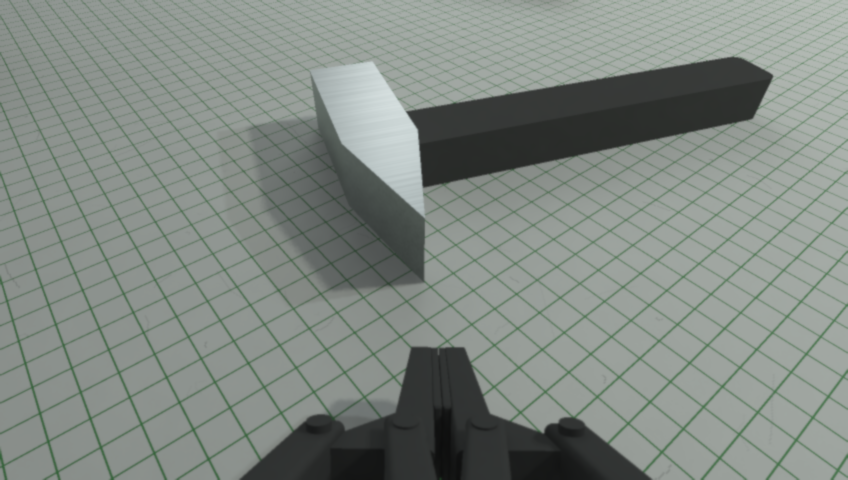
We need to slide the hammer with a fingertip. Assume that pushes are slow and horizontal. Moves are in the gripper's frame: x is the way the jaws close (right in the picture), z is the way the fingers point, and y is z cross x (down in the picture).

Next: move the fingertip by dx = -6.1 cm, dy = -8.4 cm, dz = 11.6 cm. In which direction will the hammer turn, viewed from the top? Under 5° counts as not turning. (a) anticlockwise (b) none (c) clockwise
b

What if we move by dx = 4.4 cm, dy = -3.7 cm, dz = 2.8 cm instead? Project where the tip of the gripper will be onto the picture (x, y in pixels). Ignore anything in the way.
(576, 232)

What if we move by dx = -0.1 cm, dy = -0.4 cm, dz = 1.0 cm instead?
(431, 351)

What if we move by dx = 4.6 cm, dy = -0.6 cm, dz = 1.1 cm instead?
(594, 346)
